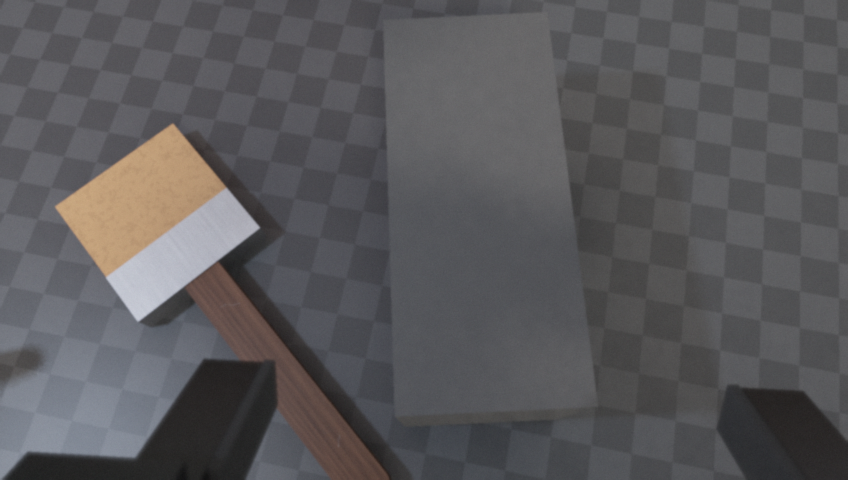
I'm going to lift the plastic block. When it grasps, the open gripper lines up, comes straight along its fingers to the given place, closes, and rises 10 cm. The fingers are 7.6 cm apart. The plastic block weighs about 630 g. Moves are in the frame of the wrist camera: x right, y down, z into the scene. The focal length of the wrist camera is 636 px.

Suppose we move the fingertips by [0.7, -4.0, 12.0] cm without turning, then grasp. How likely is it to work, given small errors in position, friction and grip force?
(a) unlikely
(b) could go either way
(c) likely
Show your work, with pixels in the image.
Open fingertips: [373, 197] and [585, 207]
Their height above the table: 6.7 cm
Way in: clear.
The fingers overlap it by 1.3 cm from their tips.
Width at the pads: 6.5 cm
Once gripped, the pads press on it about 5° from head-on.
Weight: about 630 g
Center of mass: [473, 228]
The pads can hold that.
Answer: c

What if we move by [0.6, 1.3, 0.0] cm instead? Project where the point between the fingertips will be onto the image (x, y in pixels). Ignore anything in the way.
[528, 469]
